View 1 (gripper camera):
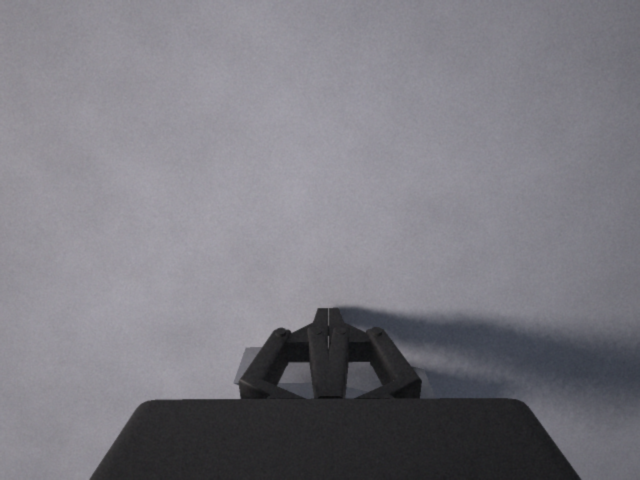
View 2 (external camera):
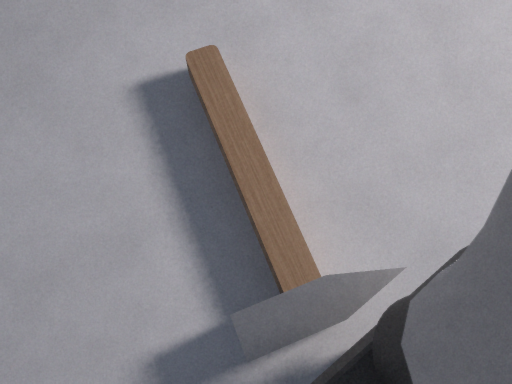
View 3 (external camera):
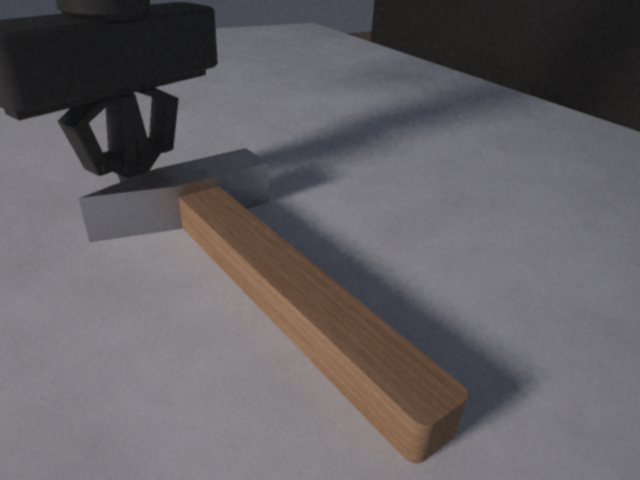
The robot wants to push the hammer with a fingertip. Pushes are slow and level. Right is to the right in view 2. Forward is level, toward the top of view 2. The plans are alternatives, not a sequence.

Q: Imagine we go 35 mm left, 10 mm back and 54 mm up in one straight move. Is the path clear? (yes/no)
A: yes

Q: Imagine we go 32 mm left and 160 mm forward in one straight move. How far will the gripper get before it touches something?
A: About 15 mm

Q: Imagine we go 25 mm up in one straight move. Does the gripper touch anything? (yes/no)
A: no
